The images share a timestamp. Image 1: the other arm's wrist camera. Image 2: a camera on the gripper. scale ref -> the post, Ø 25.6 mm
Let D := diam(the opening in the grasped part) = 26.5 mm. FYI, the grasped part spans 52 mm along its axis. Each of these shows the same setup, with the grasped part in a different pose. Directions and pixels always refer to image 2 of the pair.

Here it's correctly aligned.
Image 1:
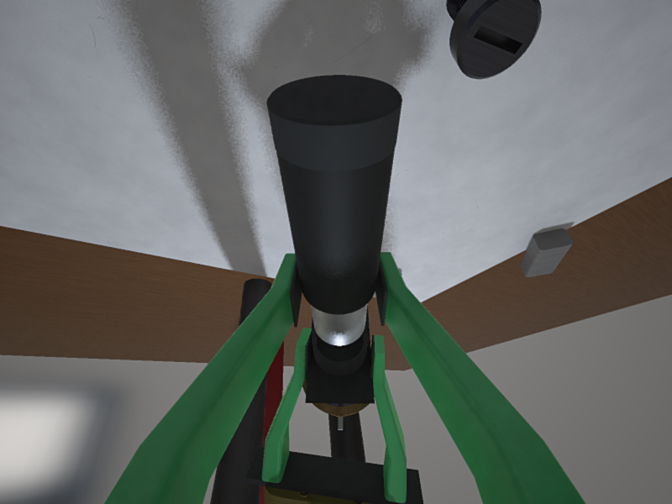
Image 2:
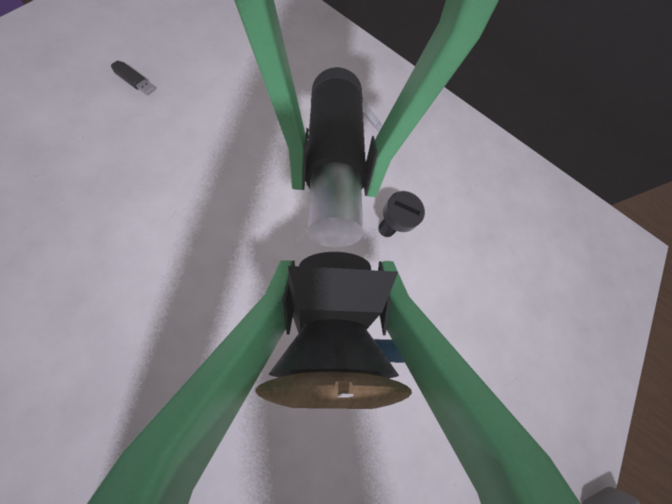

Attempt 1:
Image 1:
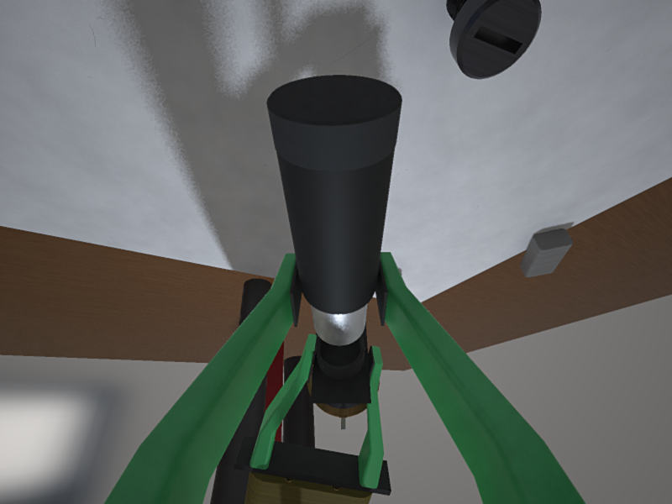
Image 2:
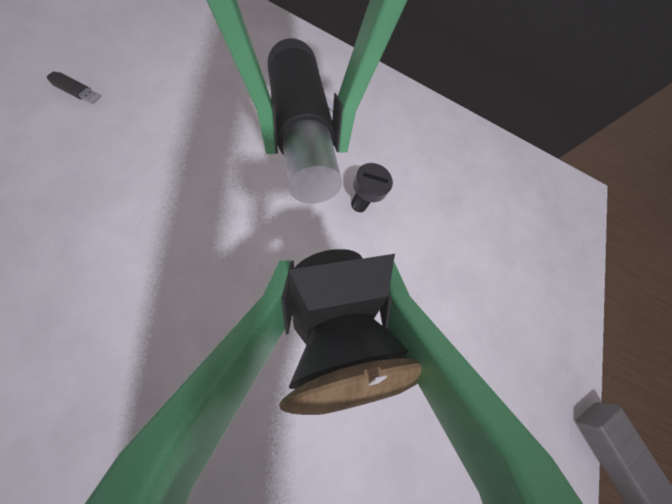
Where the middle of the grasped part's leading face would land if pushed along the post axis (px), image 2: (314, 195)
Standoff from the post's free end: 41 mm

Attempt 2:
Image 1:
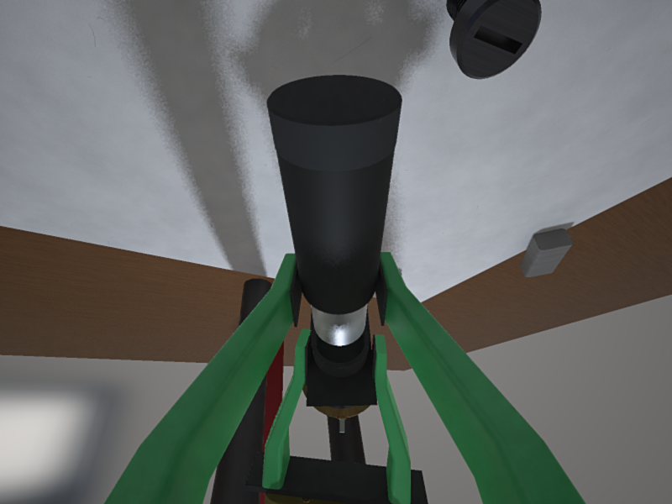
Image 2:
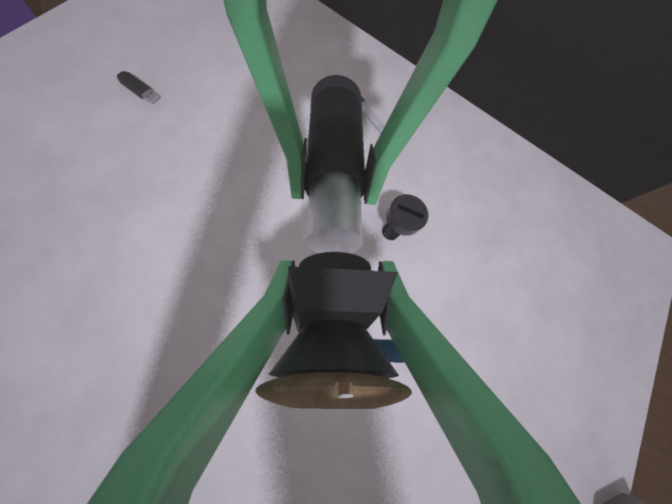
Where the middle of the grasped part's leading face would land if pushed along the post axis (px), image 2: (335, 240)
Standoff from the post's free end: 14 mm

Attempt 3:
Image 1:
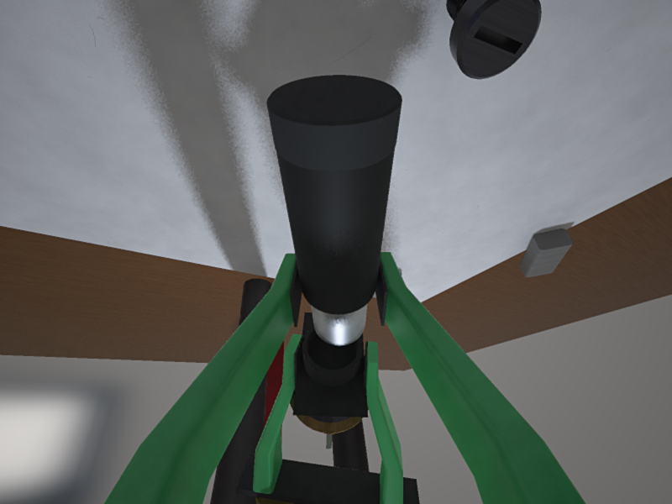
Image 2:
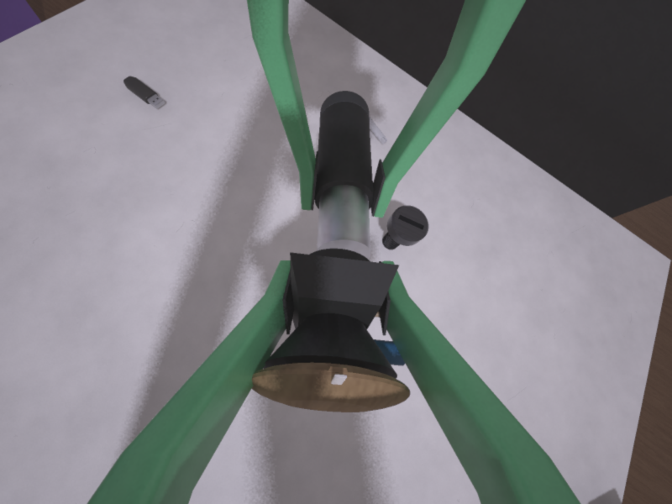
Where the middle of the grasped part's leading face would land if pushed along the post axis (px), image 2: (337, 246)
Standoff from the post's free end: 11 mm

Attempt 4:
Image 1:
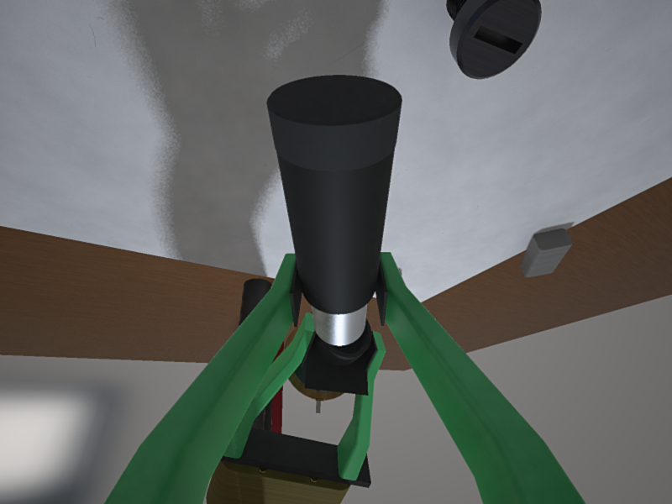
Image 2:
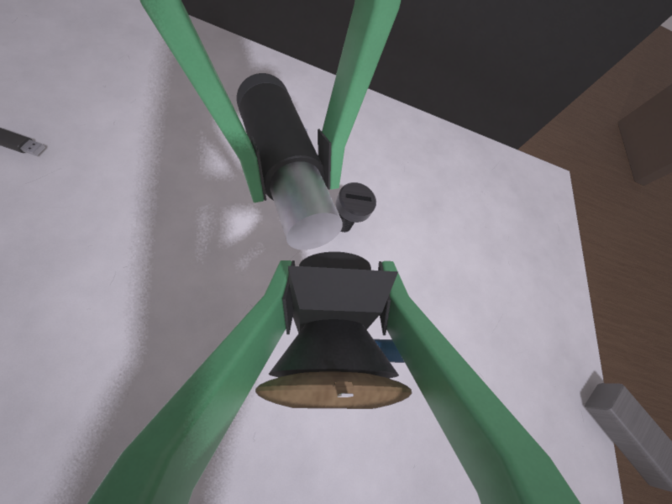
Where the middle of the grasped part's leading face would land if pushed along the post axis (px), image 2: (322, 236)
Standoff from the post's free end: 17 mm
